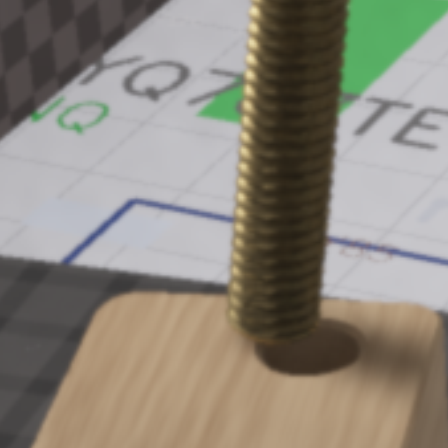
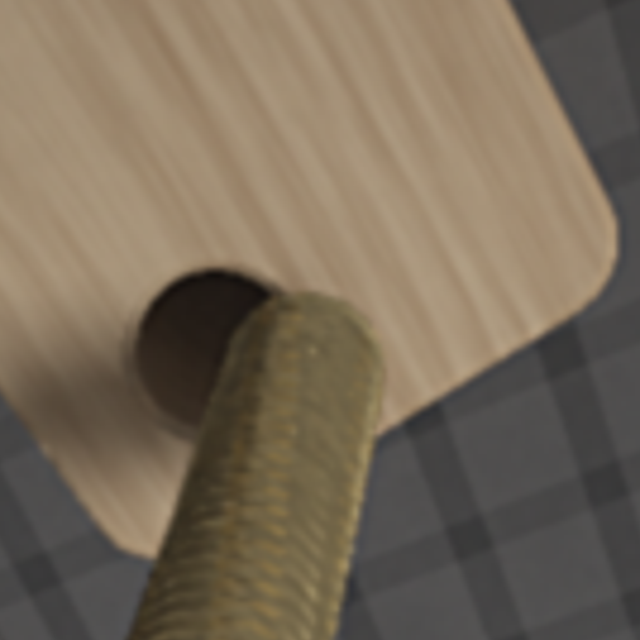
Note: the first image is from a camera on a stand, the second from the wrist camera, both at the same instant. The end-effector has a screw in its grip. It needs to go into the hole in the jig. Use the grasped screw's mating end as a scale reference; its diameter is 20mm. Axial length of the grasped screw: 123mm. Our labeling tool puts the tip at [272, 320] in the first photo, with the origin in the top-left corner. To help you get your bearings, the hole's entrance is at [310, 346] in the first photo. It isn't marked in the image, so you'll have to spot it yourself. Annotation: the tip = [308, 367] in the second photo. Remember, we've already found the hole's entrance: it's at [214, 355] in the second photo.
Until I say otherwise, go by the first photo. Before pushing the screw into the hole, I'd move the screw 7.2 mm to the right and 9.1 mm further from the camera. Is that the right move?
Not yet. That move goes the wrong way. Swing the screw's tail end 8 deg to the left, pivoting on its tip. Move the screw 7.2 mm to the right and 9.1 mm nearer to the camera. Then guide it straight in.
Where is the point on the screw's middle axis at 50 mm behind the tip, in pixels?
[290, 108]
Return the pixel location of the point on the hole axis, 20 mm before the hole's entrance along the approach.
[303, 262]
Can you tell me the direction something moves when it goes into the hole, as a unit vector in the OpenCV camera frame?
[0.05, 0.86, 0.50]
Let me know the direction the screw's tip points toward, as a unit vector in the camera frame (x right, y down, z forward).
[-0.10, 0.85, 0.52]
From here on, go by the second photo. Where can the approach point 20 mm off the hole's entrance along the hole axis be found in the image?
[208, 414]
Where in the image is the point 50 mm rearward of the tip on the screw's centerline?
[250, 573]
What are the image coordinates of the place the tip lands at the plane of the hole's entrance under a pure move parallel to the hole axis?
[308, 363]
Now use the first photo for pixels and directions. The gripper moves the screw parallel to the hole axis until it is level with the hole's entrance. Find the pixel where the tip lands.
[273, 326]
